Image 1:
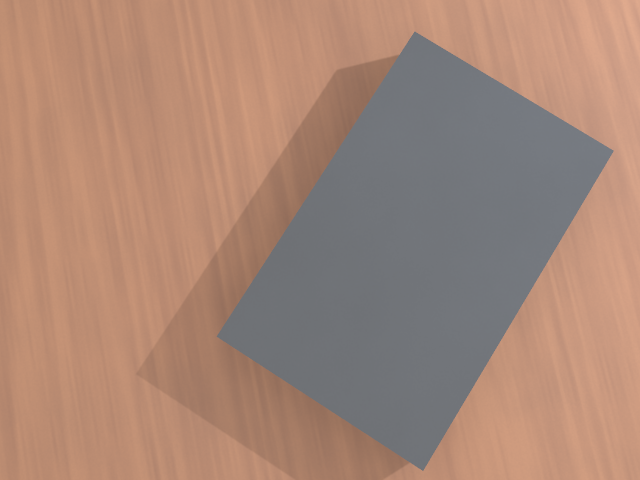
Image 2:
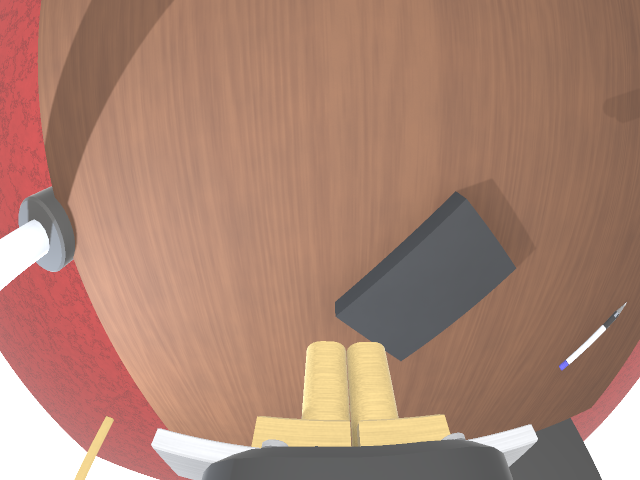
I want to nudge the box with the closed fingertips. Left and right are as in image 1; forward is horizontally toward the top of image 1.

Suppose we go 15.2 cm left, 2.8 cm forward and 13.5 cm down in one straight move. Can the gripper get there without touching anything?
No.
